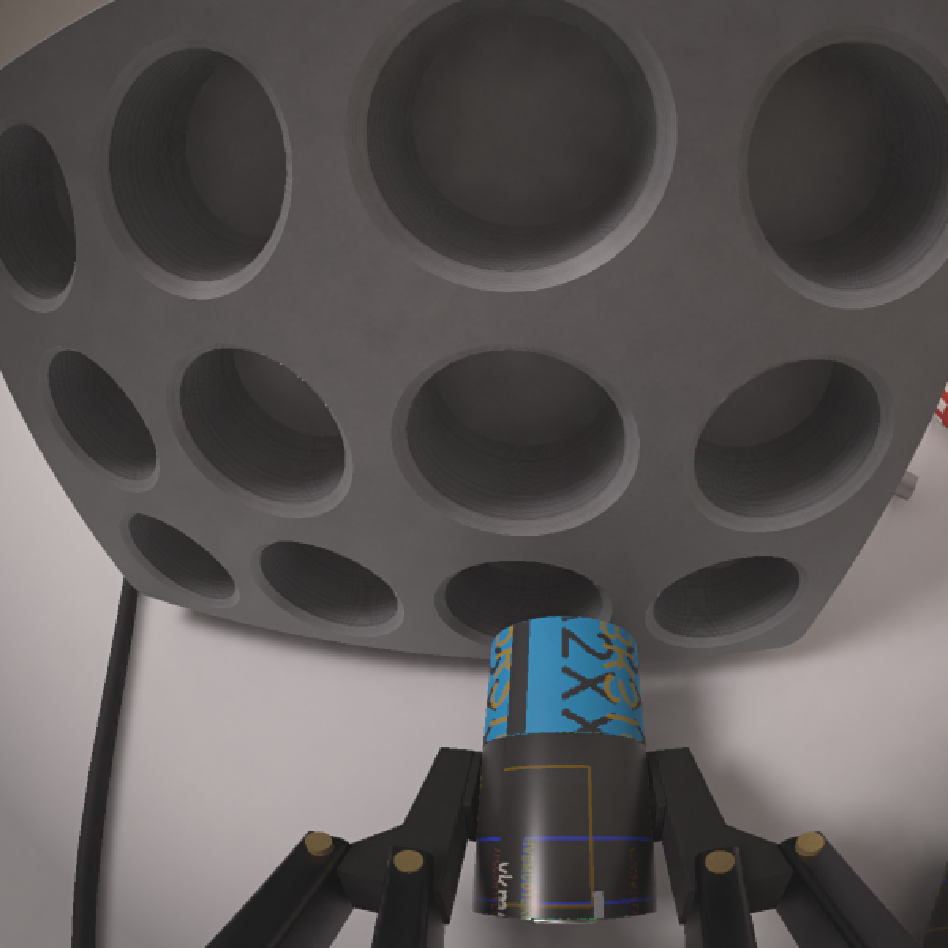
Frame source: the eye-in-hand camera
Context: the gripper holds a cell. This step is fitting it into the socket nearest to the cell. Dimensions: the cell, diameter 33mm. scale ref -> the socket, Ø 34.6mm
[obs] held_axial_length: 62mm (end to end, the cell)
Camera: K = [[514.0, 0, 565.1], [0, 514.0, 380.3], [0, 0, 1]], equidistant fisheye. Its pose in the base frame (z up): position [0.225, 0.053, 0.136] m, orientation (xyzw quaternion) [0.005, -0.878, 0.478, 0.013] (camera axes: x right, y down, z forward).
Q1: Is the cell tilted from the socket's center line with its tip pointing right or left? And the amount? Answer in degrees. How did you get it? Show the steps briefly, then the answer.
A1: Tip at (564, 650)
50 mm back along its center line: (564, 865)
If it were straight, that would be at (564, 865)
The difference has a component of 0.0 px left
At about 5.45 px/mm, that's 0.0 / 5.45 = 0.0 mm
Its tail end leans asin(0.0 / 50) = 0° that way
Final answer: 0°
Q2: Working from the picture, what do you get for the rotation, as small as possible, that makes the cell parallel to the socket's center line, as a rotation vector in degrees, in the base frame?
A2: [0, 0, 0]
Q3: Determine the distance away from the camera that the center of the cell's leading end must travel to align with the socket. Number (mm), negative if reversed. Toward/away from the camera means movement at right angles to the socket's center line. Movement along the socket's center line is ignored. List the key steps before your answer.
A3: Tip at (564, 650), socket at (522, 612)
Gap along the axis ≈ 3.2 mm
Pushed straight in, it lands at (564, 638)
Its miss has a component of 24.4 px away from the camera
Scale that way ≈ 2.13 px/mm
Offset = 24.4 / 2.13 = 11.5 mm
Final answer: -11.5
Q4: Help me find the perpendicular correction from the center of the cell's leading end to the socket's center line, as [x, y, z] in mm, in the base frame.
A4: [9.2, 0.0, 11.6]
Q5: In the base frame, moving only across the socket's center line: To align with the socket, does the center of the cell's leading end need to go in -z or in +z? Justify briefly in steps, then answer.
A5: Move right ≈ -9.4 mm, along [-1.00, 0.00, -0.02]
Move away from the camera ≈ -11.5 mm, along [0.02, 0.00, -1.00]
z: -9.4 × -0.02 + -11.5 × -1.0 = 11.7 mm
Final answer: +z
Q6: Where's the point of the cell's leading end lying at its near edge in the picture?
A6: (567, 615)
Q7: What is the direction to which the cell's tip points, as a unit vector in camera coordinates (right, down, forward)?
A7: [0.00, -0.54, 0.84]
